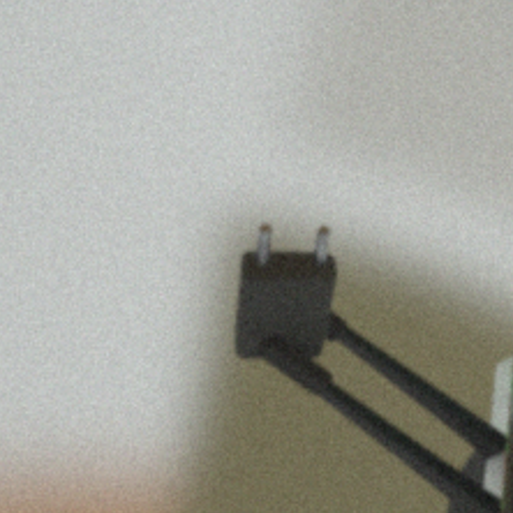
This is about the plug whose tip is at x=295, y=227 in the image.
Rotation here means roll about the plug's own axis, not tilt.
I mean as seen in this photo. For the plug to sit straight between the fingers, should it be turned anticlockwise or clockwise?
Clockwise

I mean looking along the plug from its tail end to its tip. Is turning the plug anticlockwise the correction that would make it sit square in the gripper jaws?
Yes

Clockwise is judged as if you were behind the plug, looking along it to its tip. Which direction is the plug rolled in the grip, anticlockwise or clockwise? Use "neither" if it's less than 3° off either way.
Clockwise

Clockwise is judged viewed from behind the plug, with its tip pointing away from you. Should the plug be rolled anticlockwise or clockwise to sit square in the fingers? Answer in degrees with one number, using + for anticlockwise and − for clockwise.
18
